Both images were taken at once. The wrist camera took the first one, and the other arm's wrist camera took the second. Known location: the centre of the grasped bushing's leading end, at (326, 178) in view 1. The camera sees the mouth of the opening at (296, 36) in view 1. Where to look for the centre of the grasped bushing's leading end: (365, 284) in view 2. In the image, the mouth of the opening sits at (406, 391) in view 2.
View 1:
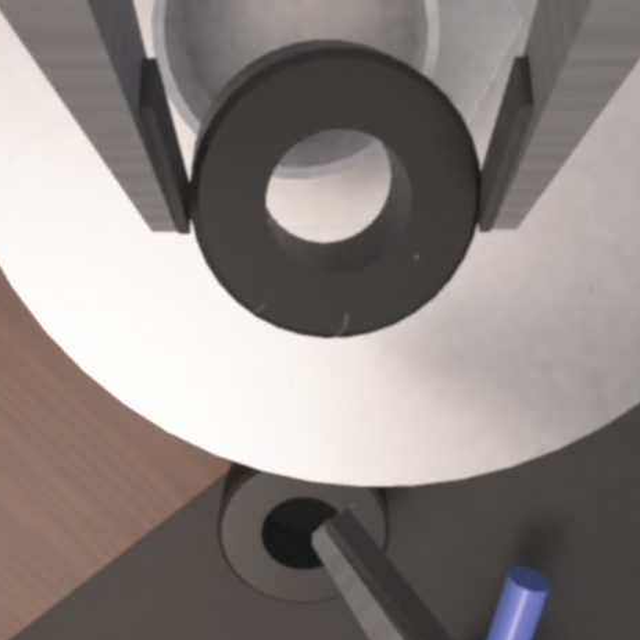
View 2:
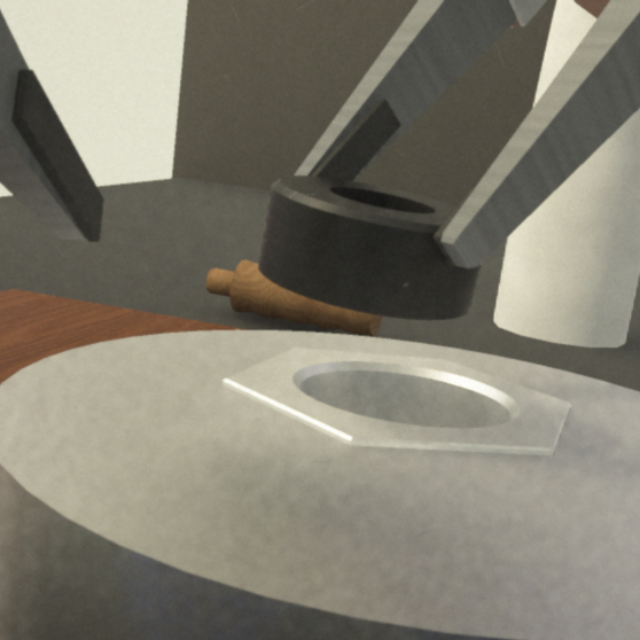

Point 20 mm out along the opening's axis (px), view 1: (293, 46)
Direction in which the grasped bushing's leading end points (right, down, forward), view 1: [-0.13, -0.36, 0.92]
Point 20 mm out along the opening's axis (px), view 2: (421, 292)
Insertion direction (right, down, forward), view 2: [-0.14, 0.97, 0.20]
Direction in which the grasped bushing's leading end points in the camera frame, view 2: [-0.20, 0.94, 0.28]
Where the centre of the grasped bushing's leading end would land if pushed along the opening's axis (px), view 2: (349, 404)
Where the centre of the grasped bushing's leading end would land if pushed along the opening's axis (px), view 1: (325, 151)

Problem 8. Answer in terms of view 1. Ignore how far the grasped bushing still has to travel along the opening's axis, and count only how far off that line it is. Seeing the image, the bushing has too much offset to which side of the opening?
The right

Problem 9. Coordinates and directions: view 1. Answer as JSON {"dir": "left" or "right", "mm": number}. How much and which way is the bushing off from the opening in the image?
{"dir": "right", "mm": 4.4}

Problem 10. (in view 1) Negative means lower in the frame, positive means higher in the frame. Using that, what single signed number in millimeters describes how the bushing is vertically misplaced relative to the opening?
-18.1 mm

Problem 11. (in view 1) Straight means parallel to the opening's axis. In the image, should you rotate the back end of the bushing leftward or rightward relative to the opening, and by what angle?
Leftward, 6°

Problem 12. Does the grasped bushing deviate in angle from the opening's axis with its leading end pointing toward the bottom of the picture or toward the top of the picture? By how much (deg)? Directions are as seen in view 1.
0°

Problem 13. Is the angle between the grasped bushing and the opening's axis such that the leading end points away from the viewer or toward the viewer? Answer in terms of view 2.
Away
